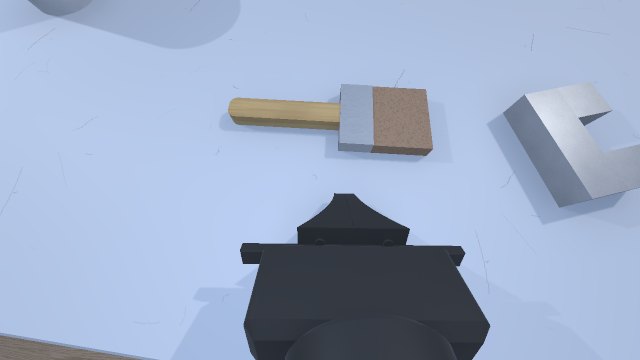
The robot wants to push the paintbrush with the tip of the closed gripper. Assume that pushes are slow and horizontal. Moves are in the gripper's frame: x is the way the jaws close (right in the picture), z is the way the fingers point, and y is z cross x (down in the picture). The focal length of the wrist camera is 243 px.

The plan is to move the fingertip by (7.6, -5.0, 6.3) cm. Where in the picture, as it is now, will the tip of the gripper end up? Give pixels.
(431, 105)

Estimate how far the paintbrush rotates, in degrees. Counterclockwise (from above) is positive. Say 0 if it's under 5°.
24

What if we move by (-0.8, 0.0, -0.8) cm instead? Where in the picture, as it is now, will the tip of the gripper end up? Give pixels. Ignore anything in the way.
(333, 203)
